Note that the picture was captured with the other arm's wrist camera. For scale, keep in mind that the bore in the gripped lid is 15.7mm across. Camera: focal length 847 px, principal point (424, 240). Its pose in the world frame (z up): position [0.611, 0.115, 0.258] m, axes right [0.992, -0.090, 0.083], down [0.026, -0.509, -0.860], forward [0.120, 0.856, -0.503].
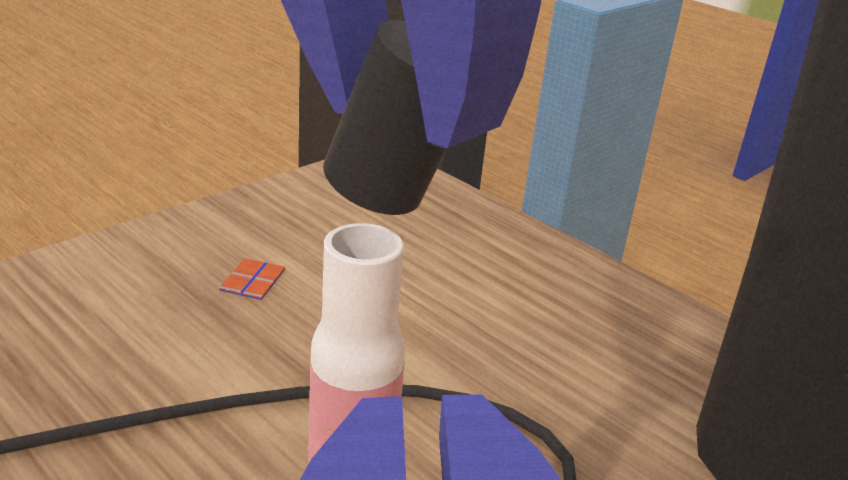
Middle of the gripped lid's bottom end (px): (372, 182)
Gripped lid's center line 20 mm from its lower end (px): (414, 86)
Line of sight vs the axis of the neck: 59 degrees

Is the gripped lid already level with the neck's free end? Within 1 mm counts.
No
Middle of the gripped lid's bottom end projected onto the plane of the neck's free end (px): (368, 240)

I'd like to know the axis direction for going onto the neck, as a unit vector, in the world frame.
[0.00, 0.00, -1.00]

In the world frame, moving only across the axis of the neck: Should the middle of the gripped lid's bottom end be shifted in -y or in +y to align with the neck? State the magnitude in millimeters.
-y, 1 mm

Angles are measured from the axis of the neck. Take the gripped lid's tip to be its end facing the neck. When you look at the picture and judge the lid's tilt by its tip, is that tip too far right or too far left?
The tip is too far left.

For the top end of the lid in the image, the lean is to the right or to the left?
right

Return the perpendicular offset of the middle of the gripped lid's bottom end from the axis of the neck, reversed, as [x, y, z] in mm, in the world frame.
[-0.9, -0.6, 0.0]

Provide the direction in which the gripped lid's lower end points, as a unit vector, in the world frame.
[-0.29, 0.11, -0.95]

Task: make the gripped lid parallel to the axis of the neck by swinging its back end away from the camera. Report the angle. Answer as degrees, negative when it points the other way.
+6

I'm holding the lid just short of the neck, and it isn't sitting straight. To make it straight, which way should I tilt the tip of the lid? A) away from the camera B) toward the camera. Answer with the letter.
B

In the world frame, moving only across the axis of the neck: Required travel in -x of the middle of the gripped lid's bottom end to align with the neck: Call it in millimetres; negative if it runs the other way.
+1

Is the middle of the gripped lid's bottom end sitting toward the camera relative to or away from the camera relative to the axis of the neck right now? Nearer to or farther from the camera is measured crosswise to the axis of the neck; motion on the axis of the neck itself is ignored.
Away

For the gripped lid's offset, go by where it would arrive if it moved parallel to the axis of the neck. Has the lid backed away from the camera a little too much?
Yes
